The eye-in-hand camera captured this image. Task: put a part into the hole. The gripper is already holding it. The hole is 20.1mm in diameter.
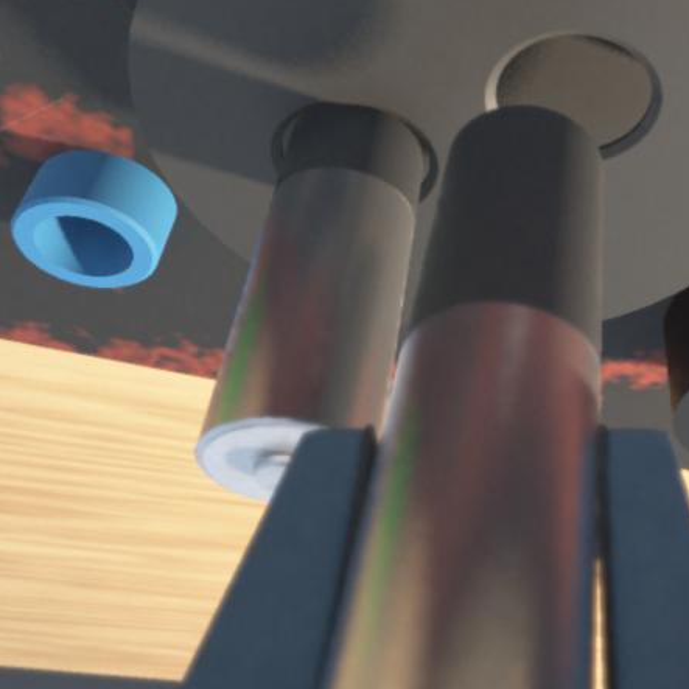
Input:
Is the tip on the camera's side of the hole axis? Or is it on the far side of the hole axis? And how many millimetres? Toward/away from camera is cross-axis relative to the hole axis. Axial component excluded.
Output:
0 mm
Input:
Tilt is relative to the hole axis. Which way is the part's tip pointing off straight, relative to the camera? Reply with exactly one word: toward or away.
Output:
away
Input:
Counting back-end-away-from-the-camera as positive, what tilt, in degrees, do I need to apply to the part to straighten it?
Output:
8 degrees
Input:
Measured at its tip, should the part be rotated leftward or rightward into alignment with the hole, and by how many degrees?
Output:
Leftward, 3°
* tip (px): x=525, y=167
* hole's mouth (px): x=573, y=101
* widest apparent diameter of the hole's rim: 157 px
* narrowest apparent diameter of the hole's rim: 119 px
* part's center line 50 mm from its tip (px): x=474, y=574
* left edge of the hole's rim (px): x=495, y=100
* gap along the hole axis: 12 mm
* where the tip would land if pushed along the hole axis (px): x=528, y=99
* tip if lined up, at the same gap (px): x=574, y=169
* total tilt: 8°
